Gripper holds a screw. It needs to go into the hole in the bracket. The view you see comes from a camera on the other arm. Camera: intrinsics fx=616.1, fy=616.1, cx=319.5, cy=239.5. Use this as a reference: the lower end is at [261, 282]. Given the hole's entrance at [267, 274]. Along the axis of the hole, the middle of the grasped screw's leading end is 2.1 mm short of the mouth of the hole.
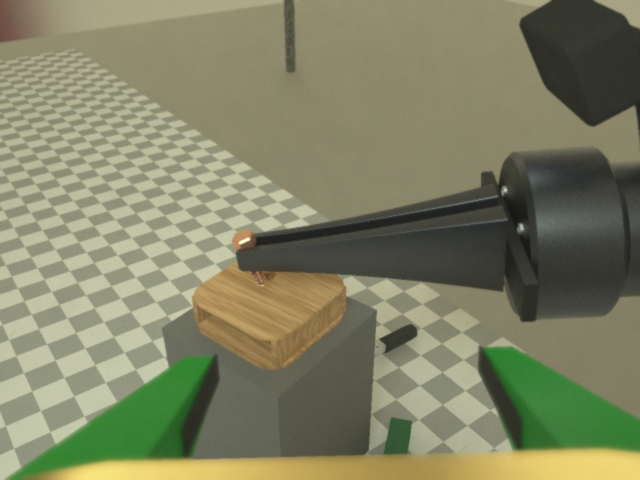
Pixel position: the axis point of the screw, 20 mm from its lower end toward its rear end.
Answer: [249, 252]

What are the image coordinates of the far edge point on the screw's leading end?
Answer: [261, 279]

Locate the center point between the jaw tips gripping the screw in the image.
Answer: [239, 253]

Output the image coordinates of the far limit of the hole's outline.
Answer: [267, 270]

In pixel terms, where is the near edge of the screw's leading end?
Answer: [262, 286]

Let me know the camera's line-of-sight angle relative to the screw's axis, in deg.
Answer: 51°

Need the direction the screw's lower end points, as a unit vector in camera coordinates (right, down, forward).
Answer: [0.25, 0.76, 0.60]

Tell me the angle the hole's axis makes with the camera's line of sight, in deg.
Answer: 55°

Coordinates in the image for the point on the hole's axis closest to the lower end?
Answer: [267, 271]

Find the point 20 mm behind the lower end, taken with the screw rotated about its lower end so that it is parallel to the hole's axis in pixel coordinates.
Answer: [259, 248]

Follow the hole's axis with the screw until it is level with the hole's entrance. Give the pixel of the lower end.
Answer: [262, 286]

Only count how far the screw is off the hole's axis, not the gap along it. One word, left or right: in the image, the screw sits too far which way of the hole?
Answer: left

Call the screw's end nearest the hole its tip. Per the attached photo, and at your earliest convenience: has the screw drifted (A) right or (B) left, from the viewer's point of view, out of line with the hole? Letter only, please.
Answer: B

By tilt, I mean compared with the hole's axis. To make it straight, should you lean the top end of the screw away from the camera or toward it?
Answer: away

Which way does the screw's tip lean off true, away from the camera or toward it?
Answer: Away

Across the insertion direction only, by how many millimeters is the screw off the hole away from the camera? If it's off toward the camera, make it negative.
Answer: -9.3 mm

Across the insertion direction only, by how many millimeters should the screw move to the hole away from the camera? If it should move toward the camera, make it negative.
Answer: +9.3 mm

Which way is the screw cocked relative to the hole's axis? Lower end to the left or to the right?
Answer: Right

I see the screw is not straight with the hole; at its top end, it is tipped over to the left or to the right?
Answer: It is tipped to the left.
